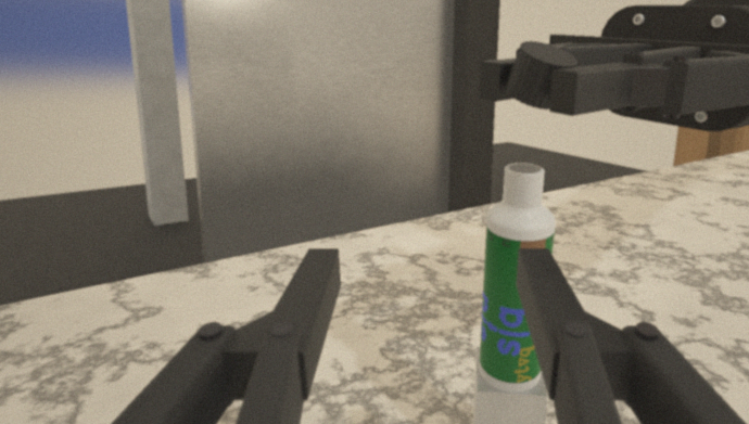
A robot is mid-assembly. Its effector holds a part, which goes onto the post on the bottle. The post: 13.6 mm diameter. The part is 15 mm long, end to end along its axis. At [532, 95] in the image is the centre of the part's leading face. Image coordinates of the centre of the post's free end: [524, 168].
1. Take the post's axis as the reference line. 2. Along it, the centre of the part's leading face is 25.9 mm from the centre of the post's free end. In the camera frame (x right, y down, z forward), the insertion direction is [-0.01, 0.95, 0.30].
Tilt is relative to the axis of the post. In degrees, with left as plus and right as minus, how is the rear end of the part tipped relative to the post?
-16°
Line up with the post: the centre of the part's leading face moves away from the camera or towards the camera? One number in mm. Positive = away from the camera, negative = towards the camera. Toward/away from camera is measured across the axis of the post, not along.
0
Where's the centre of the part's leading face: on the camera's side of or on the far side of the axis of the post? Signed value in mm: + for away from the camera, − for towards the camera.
0
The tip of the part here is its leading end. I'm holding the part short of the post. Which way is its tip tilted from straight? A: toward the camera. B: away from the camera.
B
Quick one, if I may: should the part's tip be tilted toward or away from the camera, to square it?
Toward
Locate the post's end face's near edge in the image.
[524, 174]
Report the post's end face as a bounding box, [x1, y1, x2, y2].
[505, 162, 544, 174]
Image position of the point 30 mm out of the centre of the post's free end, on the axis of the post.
[530, 83]
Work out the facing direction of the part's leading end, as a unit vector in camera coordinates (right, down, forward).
[-0.23, 0.81, 0.54]
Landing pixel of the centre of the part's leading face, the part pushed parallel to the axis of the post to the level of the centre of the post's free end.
[527, 169]
